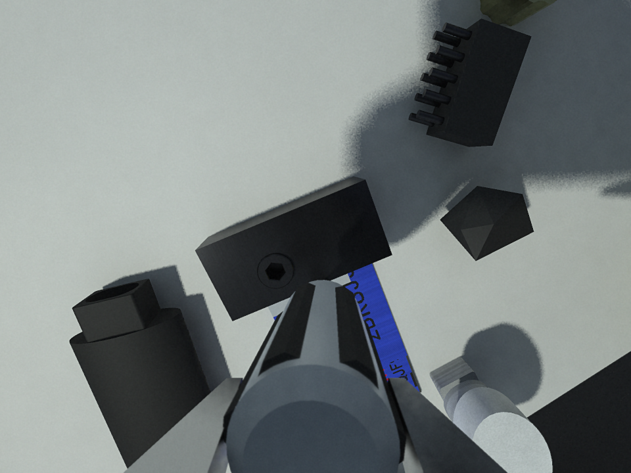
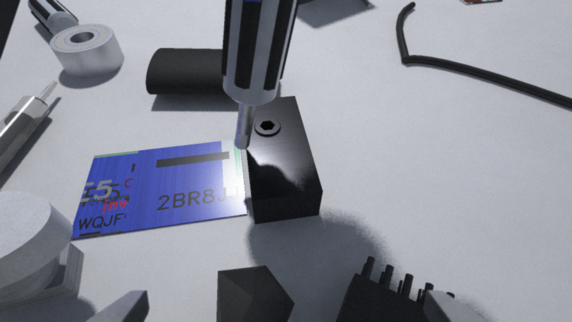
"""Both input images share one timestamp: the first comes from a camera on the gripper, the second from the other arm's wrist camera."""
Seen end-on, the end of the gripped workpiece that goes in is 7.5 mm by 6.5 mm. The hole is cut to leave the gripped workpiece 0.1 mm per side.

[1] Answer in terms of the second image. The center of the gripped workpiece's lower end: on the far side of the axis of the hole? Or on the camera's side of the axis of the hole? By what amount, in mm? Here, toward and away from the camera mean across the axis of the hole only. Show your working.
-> The second image: tip at [241, 145], hole at [267, 125]
The first image: tip at [324, 291], hole at [275, 271]
Let g be the gap along the axis, d the offset away from the second image's camera, and s the offset to the right in the second image
s ≈ -14.3 mm
In the second image it looks -9.6 mm out along the axis: 0.73 g + 0.69 d + 0.04 s = -9.6
In the first image it looks 20.0 mm across the axis (right is positive): -0.9 d - 0.44 s = 20.0
Solving: g = 2.0 mm, d = -15.2 mm
=> 15.2 mm to the camera's side

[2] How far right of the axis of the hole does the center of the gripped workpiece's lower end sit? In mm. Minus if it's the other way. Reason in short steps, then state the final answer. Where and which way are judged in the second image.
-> Tip at [241, 145], hole at [267, 125]
Gap along the axis ≈ 2.1 mm
Pushed straight in, it lands at [242, 148]
Its miss has a component of 27.3 px left
Scale that way ≈ 1.9 px/mm
Offset = 27.3 / 1.9 = 14.4 mm
=> -14.4

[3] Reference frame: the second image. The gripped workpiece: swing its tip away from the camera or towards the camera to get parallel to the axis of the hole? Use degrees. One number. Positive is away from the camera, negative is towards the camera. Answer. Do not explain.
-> 4

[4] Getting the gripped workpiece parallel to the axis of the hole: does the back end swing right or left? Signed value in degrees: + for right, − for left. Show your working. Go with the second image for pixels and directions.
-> Tip at [241, 145]
50 mm back along its center line: [255, 51]
If it were straight, that would be at [228, 55]
The difference has a component of 27.4 px right
At about 2.63 px/mm, that's 27.4 / 2.63 = 10.4 mm
Its back end leans asin(10.4 / 50) = 12° that way, so its tip points left
=> -12
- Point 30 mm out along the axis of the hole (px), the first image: [272, 305]
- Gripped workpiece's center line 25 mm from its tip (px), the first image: [323, 309]
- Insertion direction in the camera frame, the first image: [-0.09, -0.24, 0.97]
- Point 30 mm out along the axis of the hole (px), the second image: [265, 78]
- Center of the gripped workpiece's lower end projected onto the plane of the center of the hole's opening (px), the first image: [324, 289]

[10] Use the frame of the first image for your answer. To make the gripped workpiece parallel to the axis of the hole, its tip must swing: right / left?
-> Left

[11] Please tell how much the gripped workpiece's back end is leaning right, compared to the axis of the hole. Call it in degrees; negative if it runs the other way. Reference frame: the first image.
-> -7
